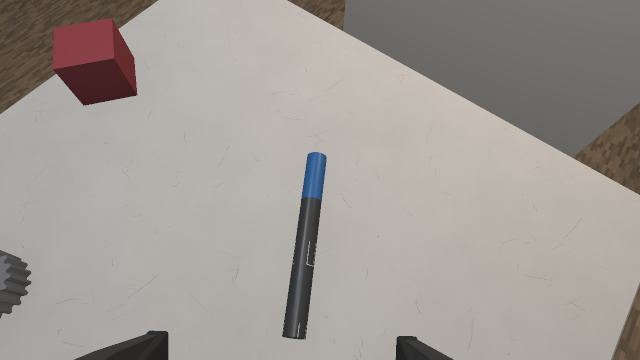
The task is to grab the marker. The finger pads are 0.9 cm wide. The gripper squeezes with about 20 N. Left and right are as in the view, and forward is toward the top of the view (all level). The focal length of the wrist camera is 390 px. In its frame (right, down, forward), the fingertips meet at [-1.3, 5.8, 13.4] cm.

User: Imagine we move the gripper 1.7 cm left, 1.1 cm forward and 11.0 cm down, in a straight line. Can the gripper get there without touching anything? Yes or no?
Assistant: Yes

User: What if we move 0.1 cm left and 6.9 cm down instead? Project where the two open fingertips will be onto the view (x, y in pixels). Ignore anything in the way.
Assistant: [211, 355] and [367, 358]

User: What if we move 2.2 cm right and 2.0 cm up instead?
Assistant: [221, 343] and [482, 348]
